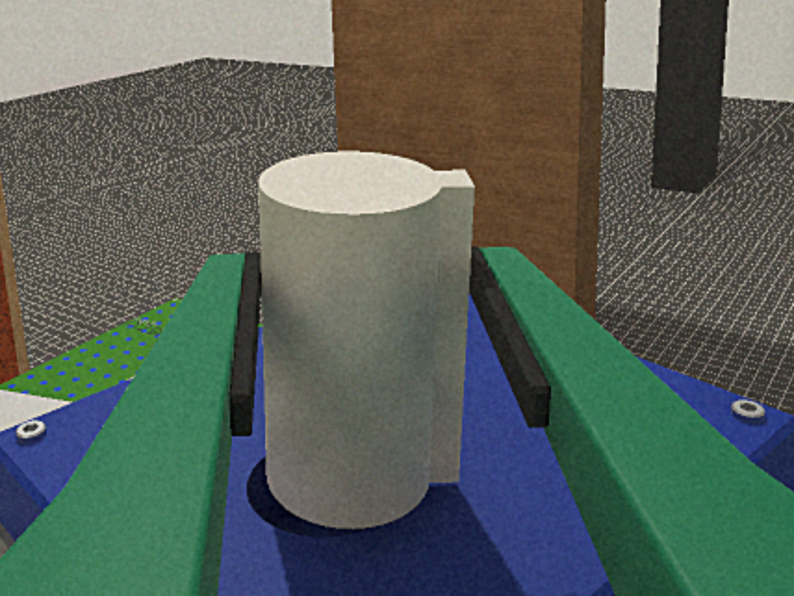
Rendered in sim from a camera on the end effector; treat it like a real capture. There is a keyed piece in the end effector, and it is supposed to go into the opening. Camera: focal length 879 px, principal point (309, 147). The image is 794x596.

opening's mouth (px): (326, 482)
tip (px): (347, 470)
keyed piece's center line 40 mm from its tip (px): (349, 180)
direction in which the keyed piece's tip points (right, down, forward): [0.01, 0.95, 0.30]
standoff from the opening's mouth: 3.5 mm
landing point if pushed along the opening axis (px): (348, 493)
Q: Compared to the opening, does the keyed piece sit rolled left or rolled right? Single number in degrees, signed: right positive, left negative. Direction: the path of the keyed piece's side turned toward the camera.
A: -38
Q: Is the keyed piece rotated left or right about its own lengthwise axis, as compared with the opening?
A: left
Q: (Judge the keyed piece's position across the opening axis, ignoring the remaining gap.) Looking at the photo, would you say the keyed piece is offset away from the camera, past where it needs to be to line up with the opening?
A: No
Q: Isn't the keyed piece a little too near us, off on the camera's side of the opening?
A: Yes
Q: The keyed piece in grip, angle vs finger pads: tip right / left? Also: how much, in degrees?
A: left, 1°
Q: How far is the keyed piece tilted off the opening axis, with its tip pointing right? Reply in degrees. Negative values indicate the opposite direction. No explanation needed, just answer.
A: -2
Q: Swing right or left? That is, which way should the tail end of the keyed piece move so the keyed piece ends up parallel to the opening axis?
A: left
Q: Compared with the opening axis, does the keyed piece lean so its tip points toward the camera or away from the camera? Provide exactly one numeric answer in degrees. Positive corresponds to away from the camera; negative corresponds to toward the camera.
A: 3
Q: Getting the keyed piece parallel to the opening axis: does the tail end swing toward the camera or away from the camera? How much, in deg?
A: away, 3°
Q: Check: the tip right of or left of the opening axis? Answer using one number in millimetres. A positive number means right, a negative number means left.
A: 2.9
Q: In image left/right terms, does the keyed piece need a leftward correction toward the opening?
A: Yes
